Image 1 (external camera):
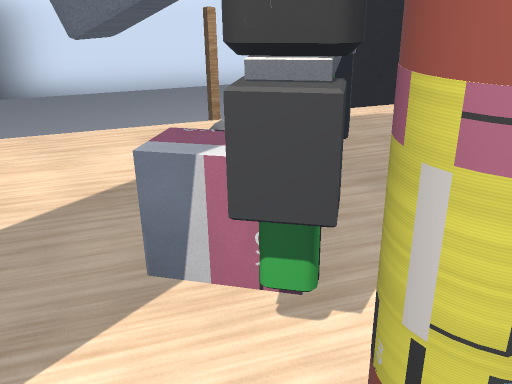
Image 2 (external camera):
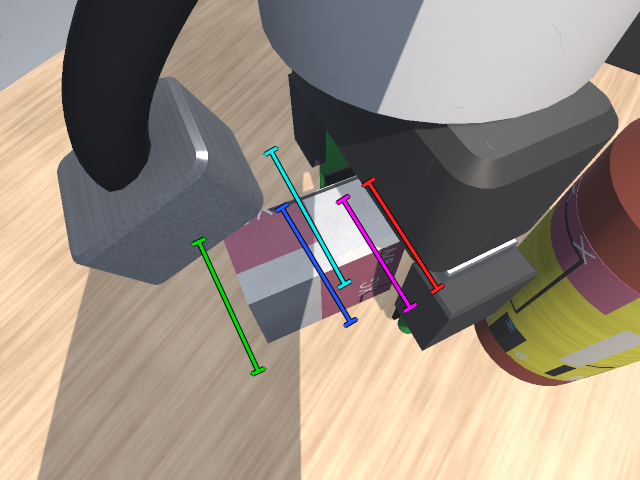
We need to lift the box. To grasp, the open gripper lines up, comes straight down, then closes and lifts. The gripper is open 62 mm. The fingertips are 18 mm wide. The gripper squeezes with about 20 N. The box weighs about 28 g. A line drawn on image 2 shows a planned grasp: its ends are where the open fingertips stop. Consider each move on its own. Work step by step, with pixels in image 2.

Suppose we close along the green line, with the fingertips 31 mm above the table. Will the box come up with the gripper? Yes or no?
Open fingertips: (198, 241) and (258, 371)
Way in: clear.
The fingers overlap it by 22 mm from their tips.
They only catch its edge, so the first finger pushes it aside.
Answer: No

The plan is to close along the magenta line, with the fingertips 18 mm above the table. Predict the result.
Open fingertips: (343, 199) and (410, 307)
Way in: clear.
The fingers overlap it by 34 mm from their tips.
Width at the pads: 33 mm
Once gripped, the pads press on it head-on.
Weight: about 28 g
Center of mass: (314, 262), 28 mm horizontally from the middle of where it's gripped
The pads can hold that.
Answer: It's held firmly, and lifts cleanly.

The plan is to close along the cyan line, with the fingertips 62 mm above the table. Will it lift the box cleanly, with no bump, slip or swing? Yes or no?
Open fingertips: (271, 151) and (344, 284)
Way in: clear.
Between the pads: nothing. They close 10 mm short of it.
Answer: No

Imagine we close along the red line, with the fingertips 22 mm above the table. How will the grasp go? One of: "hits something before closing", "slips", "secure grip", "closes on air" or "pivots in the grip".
Open fingertips: (368, 182) and (437, 289)
Way in: a finger hits the bottle at (629, 205).
Answer: hits something before closing
